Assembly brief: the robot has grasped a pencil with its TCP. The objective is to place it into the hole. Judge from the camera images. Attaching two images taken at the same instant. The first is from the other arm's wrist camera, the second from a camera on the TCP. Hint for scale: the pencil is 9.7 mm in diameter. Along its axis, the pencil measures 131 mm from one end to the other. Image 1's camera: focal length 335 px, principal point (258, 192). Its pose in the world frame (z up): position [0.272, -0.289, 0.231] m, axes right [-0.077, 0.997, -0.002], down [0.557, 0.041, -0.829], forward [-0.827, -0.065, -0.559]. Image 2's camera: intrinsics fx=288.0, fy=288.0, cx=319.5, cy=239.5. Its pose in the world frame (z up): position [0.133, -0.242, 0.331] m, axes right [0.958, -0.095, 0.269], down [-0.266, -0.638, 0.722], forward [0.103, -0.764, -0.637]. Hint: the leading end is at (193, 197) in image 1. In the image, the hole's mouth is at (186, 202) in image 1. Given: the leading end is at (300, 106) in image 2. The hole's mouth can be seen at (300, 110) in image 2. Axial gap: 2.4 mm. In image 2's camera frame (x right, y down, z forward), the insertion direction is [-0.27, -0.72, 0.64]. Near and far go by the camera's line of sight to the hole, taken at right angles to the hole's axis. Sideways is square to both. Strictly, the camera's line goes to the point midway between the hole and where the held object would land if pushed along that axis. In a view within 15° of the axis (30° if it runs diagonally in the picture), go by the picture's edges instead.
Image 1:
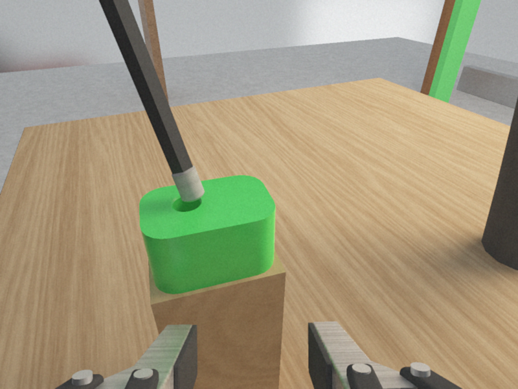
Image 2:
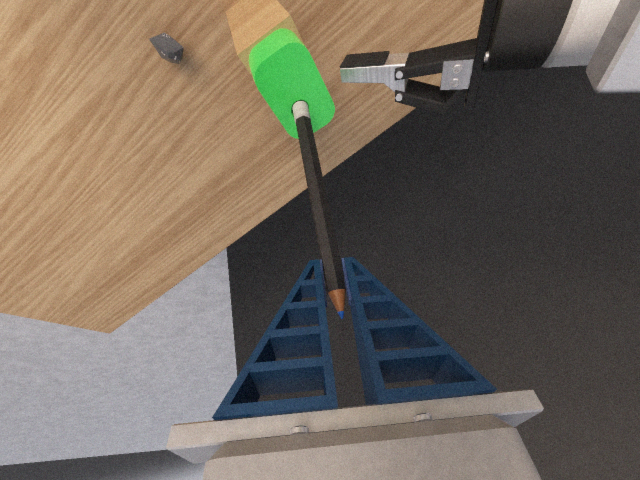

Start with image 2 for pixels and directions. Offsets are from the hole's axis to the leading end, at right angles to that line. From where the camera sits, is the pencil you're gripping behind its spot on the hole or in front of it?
In front
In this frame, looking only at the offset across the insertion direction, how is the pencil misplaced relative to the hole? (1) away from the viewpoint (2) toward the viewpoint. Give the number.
2
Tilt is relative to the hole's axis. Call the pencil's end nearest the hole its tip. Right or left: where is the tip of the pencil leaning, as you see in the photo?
right
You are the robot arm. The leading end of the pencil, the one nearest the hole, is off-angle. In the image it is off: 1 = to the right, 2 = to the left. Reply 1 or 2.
1
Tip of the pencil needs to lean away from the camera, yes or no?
Yes
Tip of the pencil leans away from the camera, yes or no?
No
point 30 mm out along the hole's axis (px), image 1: (176, 135)
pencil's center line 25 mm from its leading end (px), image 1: (170, 140)
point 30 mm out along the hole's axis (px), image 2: (312, 132)
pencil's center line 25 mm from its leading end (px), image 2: (306, 136)
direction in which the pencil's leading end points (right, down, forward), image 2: [-0.17, -0.90, 0.41]
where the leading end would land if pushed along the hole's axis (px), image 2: (299, 104)
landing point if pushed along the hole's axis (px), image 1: (194, 202)
